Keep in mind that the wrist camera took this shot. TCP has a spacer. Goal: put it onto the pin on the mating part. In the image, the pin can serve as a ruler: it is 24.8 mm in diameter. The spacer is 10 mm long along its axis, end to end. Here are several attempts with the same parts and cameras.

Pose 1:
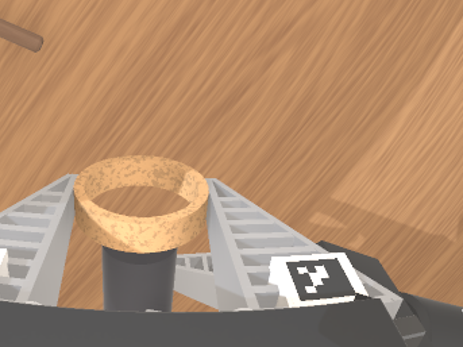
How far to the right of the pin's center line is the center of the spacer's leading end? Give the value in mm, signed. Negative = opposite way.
0
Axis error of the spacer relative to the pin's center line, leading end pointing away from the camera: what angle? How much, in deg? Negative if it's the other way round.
0

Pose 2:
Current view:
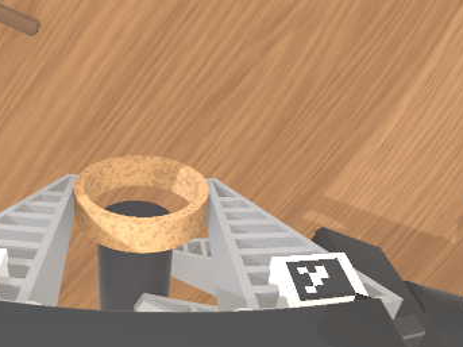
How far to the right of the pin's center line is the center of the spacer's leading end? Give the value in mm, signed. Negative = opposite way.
1
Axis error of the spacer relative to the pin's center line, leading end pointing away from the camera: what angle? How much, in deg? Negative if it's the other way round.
0

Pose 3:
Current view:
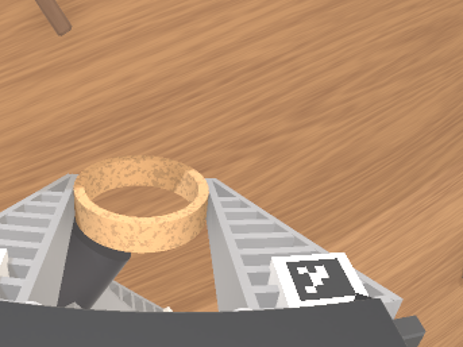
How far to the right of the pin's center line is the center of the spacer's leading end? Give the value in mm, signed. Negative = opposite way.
6
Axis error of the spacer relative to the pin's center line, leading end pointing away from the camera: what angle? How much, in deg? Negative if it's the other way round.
21

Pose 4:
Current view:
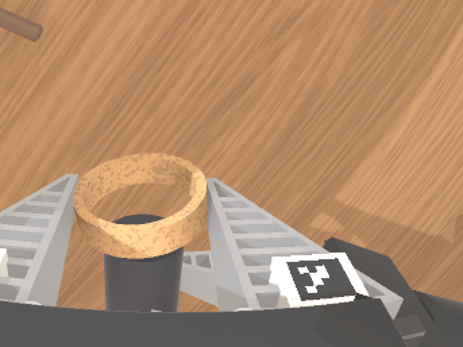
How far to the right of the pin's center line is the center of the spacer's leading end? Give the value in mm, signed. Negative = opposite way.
-1
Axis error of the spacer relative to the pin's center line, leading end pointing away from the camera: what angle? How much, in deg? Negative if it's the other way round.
5

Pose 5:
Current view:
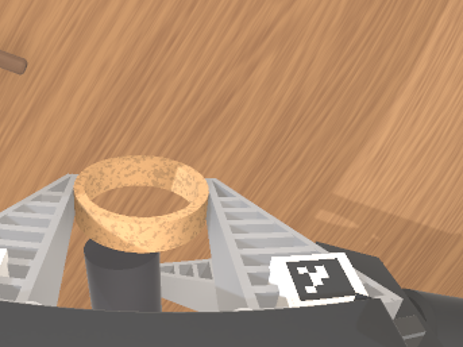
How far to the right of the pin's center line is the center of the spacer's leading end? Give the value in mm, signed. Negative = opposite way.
7
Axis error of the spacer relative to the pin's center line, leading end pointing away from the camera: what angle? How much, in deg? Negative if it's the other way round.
4

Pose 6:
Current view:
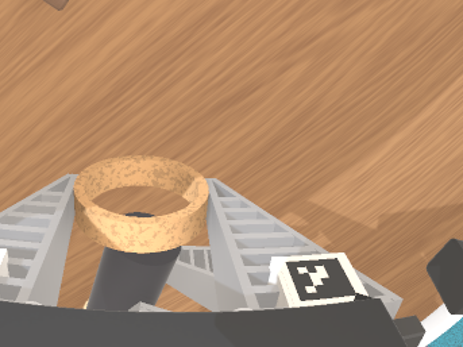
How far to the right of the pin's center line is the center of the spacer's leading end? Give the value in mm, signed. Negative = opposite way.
-4
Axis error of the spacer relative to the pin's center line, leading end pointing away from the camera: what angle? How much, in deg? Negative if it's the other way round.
-6

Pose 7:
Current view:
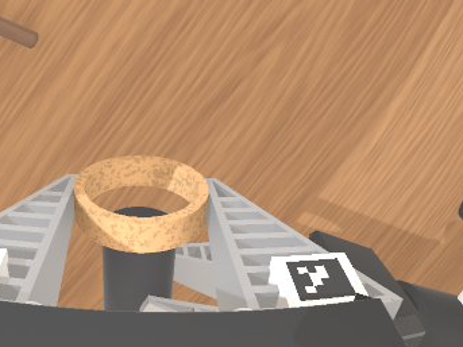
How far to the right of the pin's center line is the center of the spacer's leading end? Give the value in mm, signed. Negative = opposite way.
0
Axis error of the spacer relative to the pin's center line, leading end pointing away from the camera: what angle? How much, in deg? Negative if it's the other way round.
2

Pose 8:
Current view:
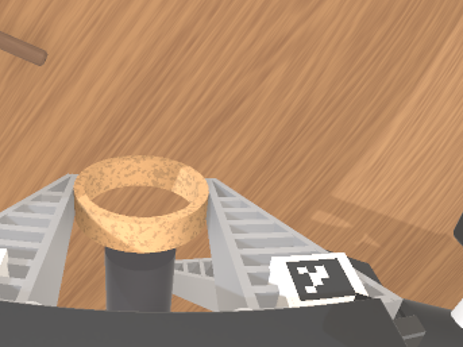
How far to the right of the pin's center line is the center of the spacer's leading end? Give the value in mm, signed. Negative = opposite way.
0
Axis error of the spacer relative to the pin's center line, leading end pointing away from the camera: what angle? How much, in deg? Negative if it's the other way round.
0
